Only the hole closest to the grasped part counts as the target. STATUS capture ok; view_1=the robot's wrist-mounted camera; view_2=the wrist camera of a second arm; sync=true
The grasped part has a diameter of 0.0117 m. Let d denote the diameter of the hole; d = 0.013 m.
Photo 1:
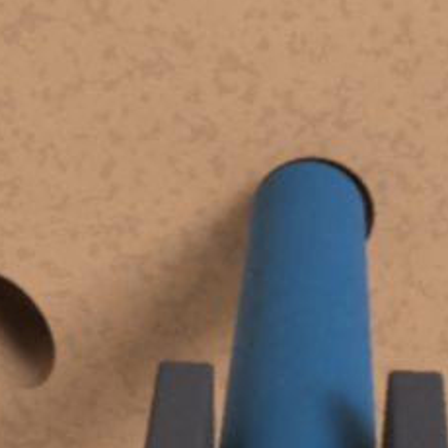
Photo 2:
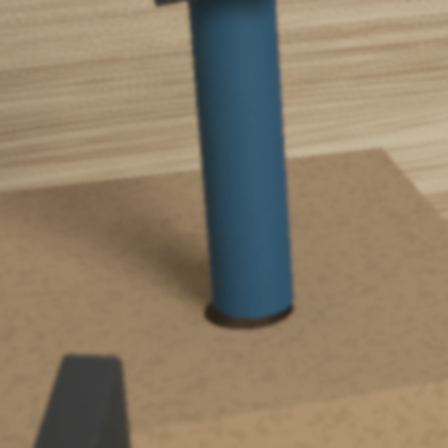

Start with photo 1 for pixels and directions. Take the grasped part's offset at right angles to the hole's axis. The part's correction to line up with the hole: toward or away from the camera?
Away
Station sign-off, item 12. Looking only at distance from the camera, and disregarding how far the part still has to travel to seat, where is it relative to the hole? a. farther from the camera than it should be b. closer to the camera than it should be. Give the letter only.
b
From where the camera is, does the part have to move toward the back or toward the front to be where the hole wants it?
back
